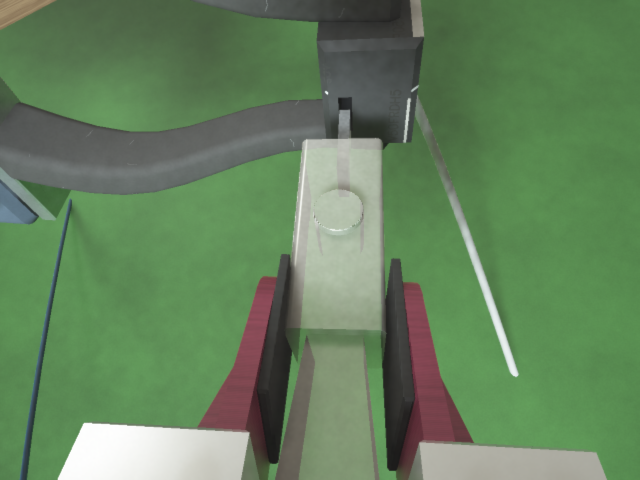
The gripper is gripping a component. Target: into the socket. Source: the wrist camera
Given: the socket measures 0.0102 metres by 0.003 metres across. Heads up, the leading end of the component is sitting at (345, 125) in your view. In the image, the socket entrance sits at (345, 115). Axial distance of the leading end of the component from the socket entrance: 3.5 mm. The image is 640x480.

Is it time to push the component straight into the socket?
Yes. It's lined up and straight, so slide it straight in.

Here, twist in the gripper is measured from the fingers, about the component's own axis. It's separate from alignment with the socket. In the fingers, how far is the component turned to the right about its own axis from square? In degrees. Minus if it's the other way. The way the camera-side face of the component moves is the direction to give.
-4
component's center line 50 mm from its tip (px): (337, 341)
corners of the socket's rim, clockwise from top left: (337, 97), (351, 97), (352, 131), (340, 131)
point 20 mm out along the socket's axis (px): (343, 184)
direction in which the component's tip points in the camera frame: [0.06, -0.85, 0.52]
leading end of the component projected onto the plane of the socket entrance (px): (345, 114)
